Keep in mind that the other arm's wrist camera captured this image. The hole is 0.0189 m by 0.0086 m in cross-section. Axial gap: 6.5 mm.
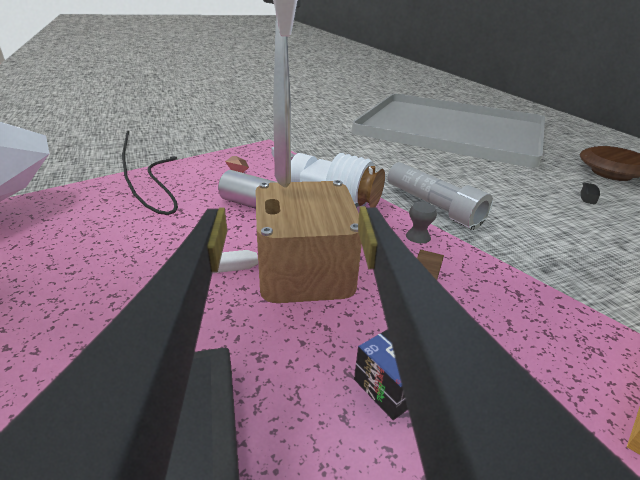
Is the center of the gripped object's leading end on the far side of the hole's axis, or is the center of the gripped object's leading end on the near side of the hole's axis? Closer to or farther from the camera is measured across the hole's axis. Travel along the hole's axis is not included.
Far side

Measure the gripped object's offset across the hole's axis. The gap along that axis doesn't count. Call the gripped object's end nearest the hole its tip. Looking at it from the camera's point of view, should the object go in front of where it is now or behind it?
front

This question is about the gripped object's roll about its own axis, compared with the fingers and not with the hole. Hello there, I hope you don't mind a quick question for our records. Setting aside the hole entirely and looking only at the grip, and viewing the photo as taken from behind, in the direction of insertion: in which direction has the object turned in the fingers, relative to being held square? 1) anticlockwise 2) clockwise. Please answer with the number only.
1

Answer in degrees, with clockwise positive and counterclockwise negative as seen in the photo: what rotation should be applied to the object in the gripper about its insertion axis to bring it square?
+28.2°

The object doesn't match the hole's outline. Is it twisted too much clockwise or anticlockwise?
anticlockwise

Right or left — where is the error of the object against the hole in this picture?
Right
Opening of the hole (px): (272, 206)
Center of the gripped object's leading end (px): (282, 184)
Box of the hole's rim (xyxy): [264, 199, 280, 214]
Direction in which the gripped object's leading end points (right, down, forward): [-0.04, 0.84, 0.55]
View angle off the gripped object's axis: 64.2°
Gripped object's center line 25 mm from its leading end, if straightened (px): (282, 145)
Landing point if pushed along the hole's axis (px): (282, 194)
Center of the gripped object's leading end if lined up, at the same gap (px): (272, 196)
